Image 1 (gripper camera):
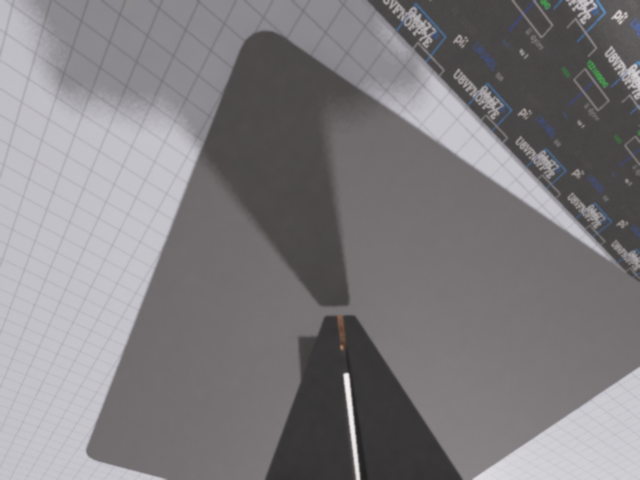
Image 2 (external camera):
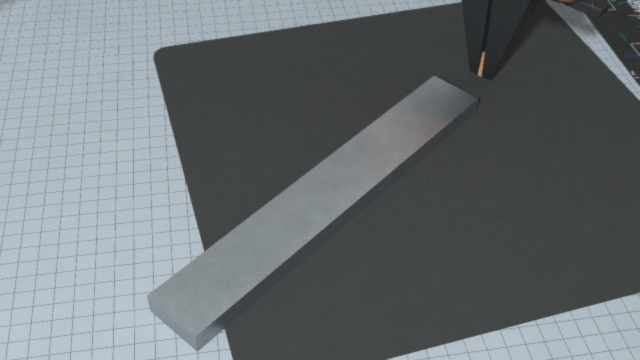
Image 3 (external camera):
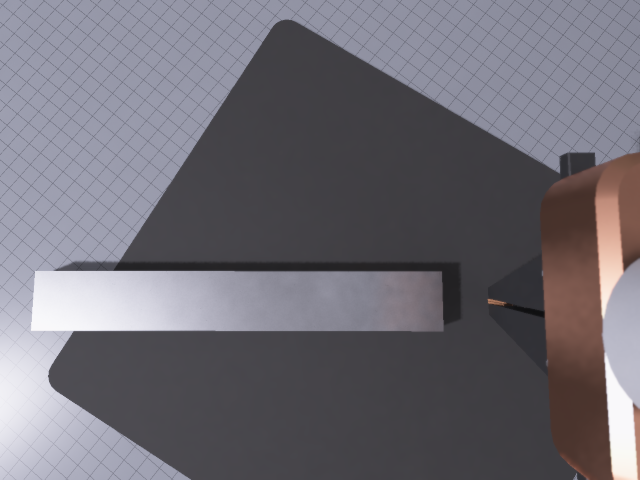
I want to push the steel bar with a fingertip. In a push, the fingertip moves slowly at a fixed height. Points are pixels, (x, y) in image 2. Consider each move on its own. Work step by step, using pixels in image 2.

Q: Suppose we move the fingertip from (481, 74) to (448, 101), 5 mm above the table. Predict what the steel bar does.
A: Center of mass: (334, 191)
The line of the push goes through the center of mass.
That leaves almost no lever to turn it.
Answer: It slides along with almost no turn.

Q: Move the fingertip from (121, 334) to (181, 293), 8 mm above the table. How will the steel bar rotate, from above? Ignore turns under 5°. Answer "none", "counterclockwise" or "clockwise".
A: Center of mass: (334, 191)
The line of the push goes through the center of mass.
That leaves almost no lever to turn it.
Answer: none

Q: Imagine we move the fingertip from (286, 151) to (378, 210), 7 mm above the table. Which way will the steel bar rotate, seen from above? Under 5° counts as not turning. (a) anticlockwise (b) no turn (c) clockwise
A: Center of mass: (334, 191)
Looking along the push, its line passes 5 mm left of the center of mass.
Pushing on the left turns it clockwise.
Answer: c

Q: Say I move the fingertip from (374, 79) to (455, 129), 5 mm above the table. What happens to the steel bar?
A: Center of mass: (334, 191)
Looking along the push, its line passes 94 mm left of the center of mass.
Pushing on the left turns it clockwise.
Answer: It slides, and turns clockwise by about 15° (seen from above).

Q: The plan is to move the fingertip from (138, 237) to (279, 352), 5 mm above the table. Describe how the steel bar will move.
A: Center of mass: (334, 191)
Looking along the push, its line passes 95 mm right of the center of mass.
Pushing on the right turns it counterclockwise.
Answer: It slides, and turns counterclockwise by about 30° (seen from above).

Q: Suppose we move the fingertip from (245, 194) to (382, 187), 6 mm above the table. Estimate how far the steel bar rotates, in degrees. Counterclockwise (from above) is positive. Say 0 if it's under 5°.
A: Center of mass: (334, 191)
Looking along the push, its line passes 1 mm left of the center of mass.
That leaves almost no lever to turn it.
Answer: 0
